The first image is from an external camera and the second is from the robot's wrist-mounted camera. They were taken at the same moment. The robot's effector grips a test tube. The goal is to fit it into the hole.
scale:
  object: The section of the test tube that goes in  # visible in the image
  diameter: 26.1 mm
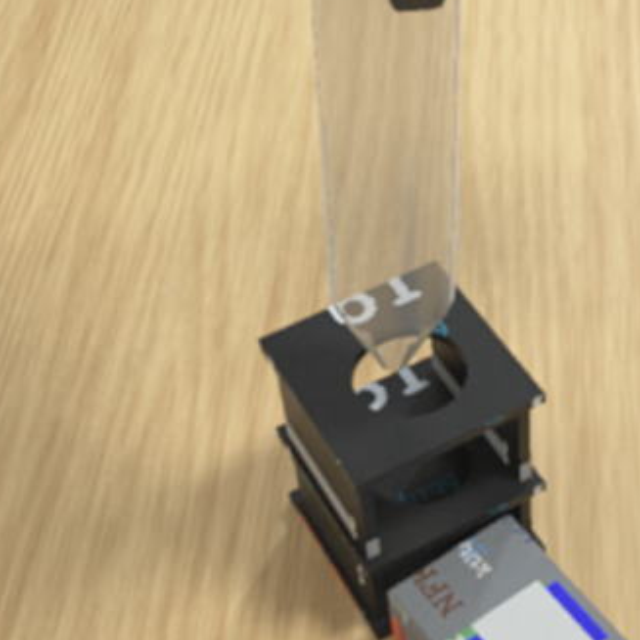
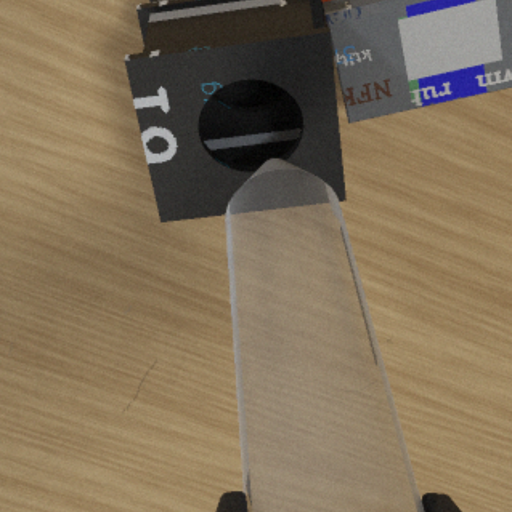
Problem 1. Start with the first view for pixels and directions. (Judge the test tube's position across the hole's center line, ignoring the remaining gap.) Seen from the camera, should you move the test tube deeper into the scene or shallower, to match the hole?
Deeper
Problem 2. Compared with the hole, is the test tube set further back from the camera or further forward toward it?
Further forward
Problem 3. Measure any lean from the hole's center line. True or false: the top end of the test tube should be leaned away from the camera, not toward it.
True
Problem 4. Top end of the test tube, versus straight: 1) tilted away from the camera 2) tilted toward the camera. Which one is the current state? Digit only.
2
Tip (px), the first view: (393, 360)
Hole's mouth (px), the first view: (409, 371)
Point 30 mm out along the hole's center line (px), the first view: (400, 280)
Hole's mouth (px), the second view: (250, 127)
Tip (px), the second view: (275, 170)
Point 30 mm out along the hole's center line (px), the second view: (252, 190)
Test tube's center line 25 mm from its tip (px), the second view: (284, 223)
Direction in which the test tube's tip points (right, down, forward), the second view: [-0.01, -0.51, 0.86]
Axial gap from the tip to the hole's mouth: 12.5 mm
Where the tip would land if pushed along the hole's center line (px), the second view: (273, 144)
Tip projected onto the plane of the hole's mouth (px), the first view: (397, 396)
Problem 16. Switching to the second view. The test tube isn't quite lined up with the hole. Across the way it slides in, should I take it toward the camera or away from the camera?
toward
